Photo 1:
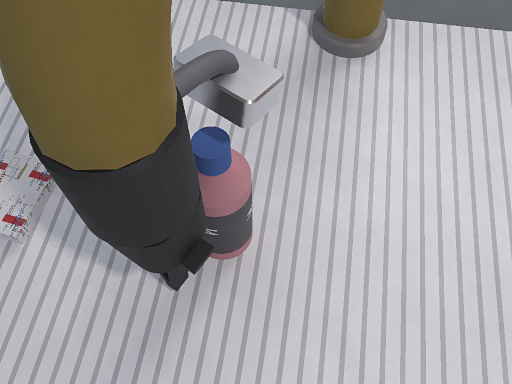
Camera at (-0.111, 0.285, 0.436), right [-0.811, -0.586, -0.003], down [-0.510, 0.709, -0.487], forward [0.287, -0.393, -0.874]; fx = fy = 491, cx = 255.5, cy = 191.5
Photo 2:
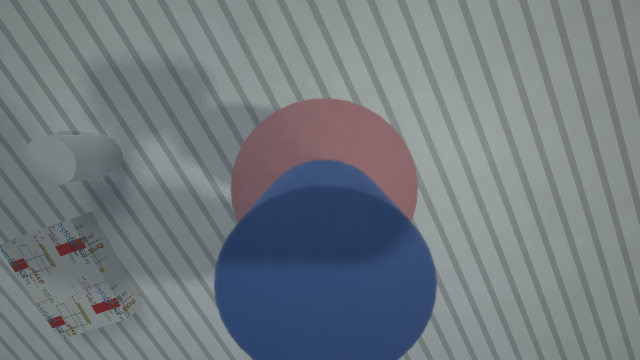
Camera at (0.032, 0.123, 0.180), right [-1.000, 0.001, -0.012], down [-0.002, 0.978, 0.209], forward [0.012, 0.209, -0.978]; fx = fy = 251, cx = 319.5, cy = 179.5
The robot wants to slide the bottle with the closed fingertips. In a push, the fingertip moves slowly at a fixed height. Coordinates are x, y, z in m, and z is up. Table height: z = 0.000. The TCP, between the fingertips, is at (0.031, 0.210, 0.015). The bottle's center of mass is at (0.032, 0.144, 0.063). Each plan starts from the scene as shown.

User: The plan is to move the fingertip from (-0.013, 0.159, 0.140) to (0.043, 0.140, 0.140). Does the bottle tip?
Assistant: Yes

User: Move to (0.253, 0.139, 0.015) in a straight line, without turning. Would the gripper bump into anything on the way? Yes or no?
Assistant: Yes

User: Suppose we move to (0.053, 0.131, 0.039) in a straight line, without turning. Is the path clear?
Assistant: No.

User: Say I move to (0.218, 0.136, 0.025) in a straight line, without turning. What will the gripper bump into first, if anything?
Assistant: The cylinder
